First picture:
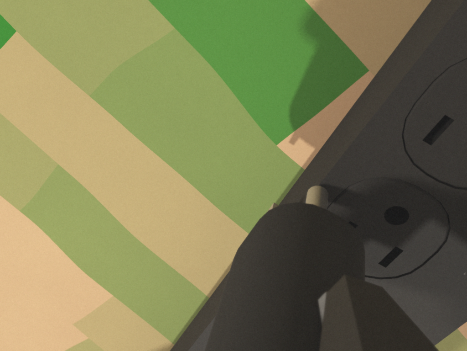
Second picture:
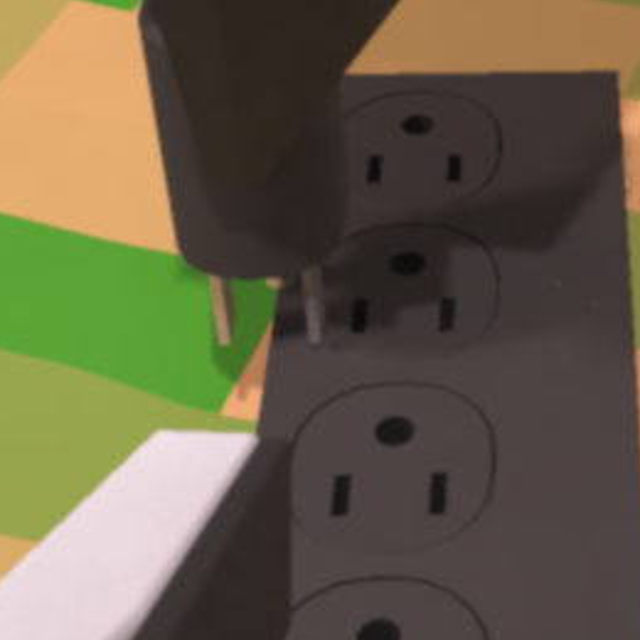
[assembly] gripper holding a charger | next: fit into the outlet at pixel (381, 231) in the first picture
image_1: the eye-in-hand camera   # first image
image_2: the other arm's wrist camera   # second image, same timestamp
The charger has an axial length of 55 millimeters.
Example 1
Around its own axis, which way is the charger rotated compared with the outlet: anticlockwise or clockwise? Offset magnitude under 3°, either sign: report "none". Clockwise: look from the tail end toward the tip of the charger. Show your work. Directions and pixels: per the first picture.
Across its tip, its midline runs from [278, 195] to [330, 224]
Matched to the outlet, that would run from [278, 195] to [330, 224]
So it's rolled about 0°
Answer: none
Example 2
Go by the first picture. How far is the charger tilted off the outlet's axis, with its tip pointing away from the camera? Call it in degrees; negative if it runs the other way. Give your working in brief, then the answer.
Tip at [304, 210]
30 mm back along its center line: [289, 303]
If it were straight, that would be at [285, 307]
The difference has a component of 4.1 px nearer to the camera
At about 3.68 px/mm, that's 4.1 / 3.68 = 1.1 mm
Its tail end leans asin(1.1 / 30) = 2° that way, so its tip points further from the camera
Answer: 2
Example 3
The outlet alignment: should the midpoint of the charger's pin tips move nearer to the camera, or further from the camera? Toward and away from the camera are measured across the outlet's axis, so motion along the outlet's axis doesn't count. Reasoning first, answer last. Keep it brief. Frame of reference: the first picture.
The first picture: tip at [304, 210], outlet at [381, 231]
The second picture: tip at [277, 306], outlet at [405, 290]
Let g be the gap along the axis, d the offset away from the first picture's camera, and s the offset to the right in the first picture
s ≈ -18.0 mm
In the first picture it looks -4.4 mm out along the axis: 0.64 g + 0.77 d + 0.08 s = -4.4
In the second picture it looks -0.5 mm out along the axis: 0.73 g - 0.64 d + 0.26 s = -0.5
Solving: g = 1.4 mm, d = -5.0 mm
Answer: Further
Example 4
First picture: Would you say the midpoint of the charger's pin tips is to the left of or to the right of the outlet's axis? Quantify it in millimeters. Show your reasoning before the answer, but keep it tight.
Tip at [304, 210], outlet at [381, 231]
Gap along the axis ≈ 1.4 mm
Pushed straight in, it lands at [305, 206]
Its miss has a component of 78.0 px to the left
Scale that way ≈ 4.34 px/mm
Offset = 78.0 / 4.34 = 18.0 mm
Answer: 18.0 mm left
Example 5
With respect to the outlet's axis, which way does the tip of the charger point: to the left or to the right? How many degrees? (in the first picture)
1° left
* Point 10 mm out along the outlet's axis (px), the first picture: [381, 260]
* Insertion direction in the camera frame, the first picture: [0.22, -0.55, 0.80]
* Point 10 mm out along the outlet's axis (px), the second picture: [400, 240]
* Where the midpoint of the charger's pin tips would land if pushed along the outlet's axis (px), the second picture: [278, 313]
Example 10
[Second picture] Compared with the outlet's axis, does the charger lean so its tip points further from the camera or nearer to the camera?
Nearer
